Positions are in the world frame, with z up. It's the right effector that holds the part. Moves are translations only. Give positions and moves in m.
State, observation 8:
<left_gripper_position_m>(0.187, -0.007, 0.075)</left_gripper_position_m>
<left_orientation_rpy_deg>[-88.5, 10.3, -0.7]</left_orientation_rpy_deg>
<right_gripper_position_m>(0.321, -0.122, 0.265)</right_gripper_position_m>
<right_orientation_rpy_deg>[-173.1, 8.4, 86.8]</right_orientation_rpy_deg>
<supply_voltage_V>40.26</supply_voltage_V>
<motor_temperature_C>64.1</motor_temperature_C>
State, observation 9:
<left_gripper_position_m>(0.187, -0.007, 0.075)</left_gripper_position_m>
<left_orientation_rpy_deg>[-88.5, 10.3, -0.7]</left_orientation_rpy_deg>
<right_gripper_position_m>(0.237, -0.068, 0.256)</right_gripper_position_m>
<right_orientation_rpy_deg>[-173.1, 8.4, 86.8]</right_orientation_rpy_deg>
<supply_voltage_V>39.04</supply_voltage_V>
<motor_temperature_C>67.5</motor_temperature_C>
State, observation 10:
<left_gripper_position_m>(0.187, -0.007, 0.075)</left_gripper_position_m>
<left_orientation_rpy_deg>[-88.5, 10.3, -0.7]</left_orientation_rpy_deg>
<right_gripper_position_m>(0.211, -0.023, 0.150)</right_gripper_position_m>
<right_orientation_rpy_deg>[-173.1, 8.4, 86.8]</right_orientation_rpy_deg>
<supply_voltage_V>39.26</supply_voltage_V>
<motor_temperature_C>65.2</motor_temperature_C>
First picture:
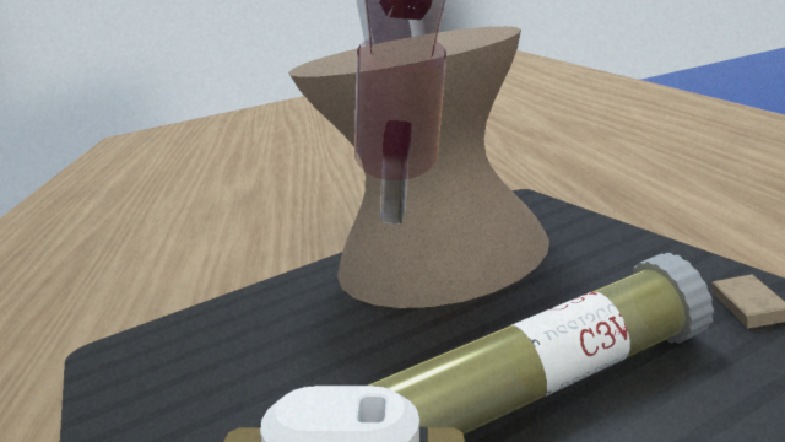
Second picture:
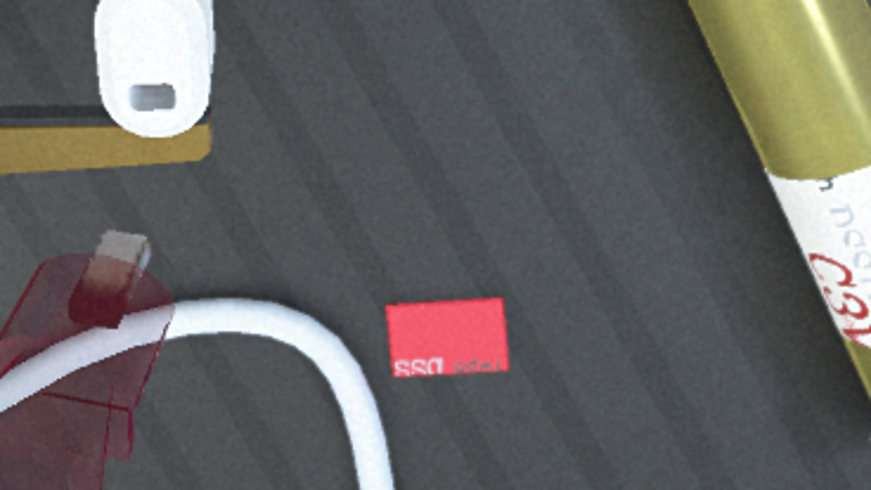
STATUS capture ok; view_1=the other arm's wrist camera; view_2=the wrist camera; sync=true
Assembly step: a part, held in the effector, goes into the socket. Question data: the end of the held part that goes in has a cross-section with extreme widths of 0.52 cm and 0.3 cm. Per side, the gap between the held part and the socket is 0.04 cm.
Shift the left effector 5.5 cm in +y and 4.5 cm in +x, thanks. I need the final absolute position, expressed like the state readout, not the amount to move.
(0.232, 0.048, 0.075)
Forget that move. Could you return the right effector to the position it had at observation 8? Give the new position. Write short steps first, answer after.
Now at (0.211, -0.023, 0.150)
Move by (0.110, -0.099, 0.115)
x: 0.211 + 0.110 = 0.321
y: -0.023 - 0.099 = -0.122
z: 0.150 + 0.115 = 0.265
So: (0.321, -0.122, 0.265)
